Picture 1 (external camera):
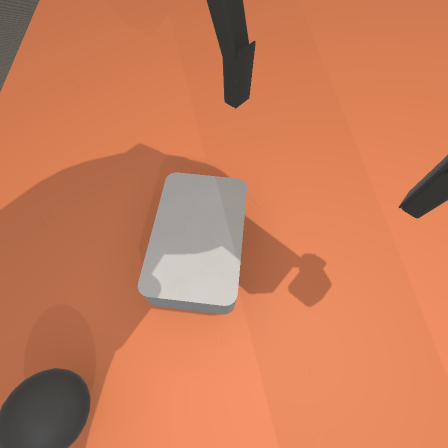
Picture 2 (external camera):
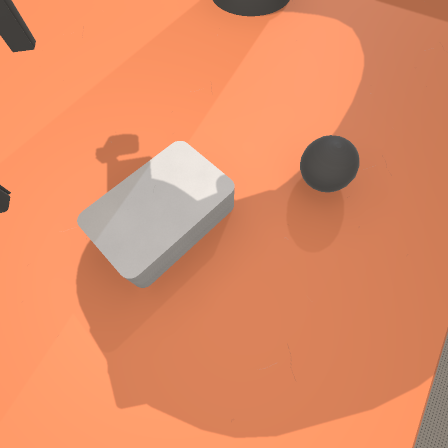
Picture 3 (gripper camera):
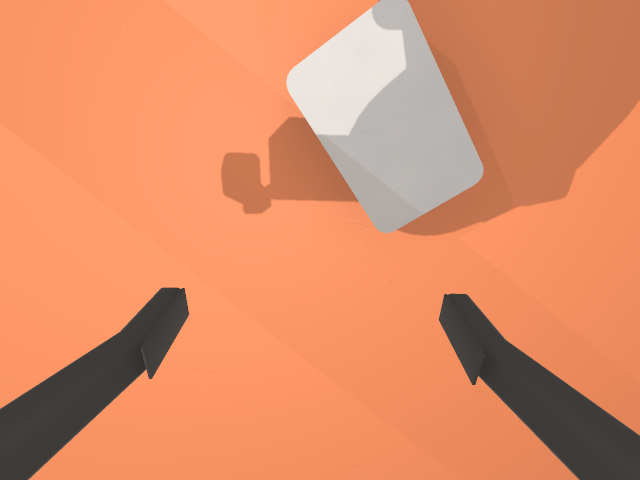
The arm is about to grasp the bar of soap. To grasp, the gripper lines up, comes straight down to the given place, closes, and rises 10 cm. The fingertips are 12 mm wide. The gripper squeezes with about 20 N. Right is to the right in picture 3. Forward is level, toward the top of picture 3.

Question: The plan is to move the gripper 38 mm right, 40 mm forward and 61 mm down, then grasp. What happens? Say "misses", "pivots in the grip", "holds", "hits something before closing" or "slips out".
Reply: holds
